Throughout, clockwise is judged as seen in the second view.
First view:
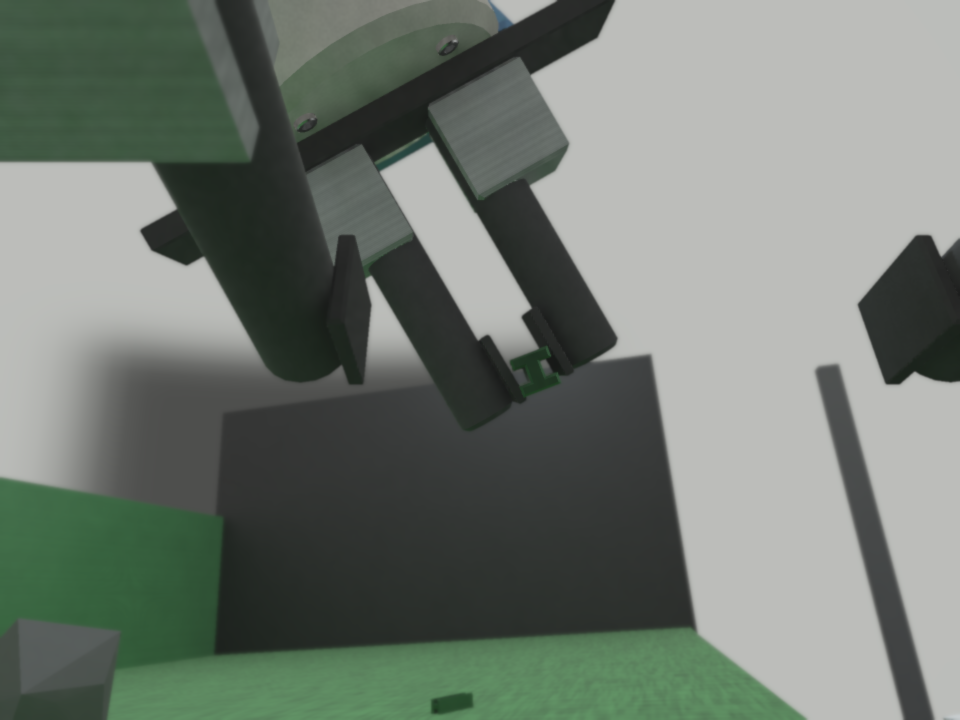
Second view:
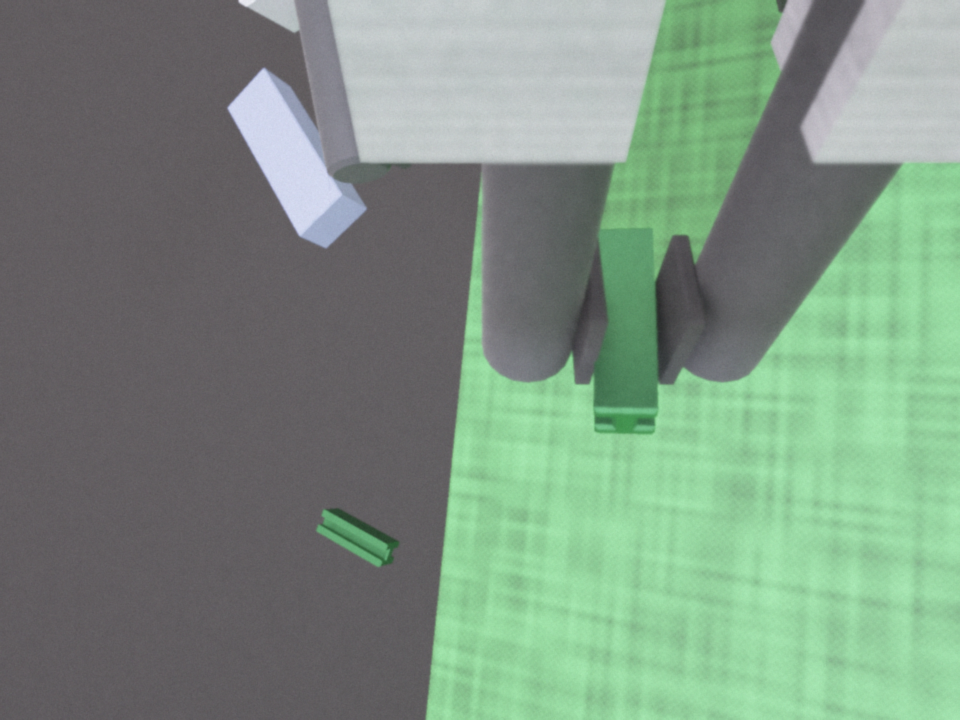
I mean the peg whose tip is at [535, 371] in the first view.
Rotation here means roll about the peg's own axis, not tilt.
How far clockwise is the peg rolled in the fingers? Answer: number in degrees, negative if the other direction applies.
-10

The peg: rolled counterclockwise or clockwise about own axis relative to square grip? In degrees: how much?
Counterclockwise, 10°
